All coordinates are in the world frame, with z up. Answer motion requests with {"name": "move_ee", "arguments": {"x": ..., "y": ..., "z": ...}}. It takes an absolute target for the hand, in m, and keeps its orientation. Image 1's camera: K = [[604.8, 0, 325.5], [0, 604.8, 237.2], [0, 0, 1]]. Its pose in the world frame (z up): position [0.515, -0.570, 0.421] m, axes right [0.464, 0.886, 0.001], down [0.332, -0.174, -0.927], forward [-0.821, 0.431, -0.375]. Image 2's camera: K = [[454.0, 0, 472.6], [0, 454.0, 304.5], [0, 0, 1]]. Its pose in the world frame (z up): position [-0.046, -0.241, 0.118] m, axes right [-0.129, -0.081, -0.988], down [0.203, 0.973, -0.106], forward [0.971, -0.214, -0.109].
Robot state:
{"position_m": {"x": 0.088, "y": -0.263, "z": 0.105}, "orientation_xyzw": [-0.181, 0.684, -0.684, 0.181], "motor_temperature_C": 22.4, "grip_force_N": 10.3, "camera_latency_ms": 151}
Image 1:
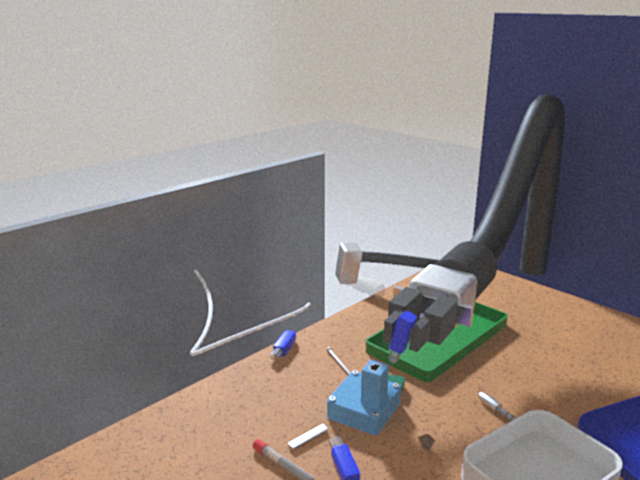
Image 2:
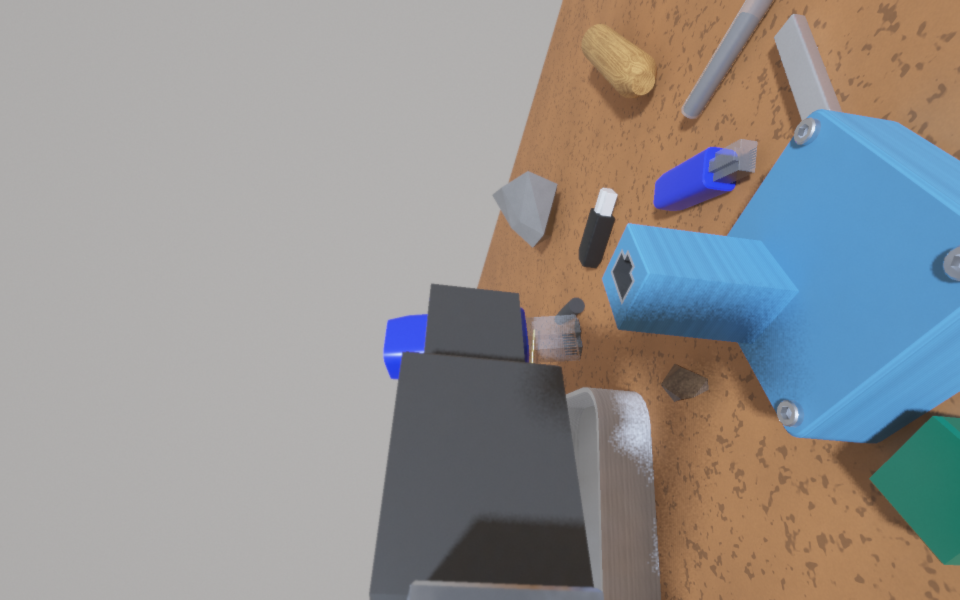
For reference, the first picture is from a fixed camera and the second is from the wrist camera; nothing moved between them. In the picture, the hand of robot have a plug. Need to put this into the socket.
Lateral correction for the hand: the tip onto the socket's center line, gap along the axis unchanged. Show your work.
Now at {"x": 0.088, "y": -0.263, "z": 0.105}
Move by {"x": -0.008, "y": -0.017, "z": 0.000}
x: 0.088 - 0.008 = 0.080
y: -0.263 - 0.017 = -0.280
z: 0.105 + 0.000 = 0.105
=> {"name": "move_ee", "arguments": {"x": 0.080, "y": -0.280, "z": 0.105}}

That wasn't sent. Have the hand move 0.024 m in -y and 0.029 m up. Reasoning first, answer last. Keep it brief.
Now at {"x": 0.088, "y": -0.263, "z": 0.105}
Move by {"x": 0.000, "y": -0.024, "z": 0.029}
x: 0.088 + 0.000 = 0.088
y: -0.263 - 0.024 = -0.287
z: 0.105 + 0.029 = 0.134
=> {"name": "move_ee", "arguments": {"x": 0.088, "y": -0.287, "z": 0.134}}
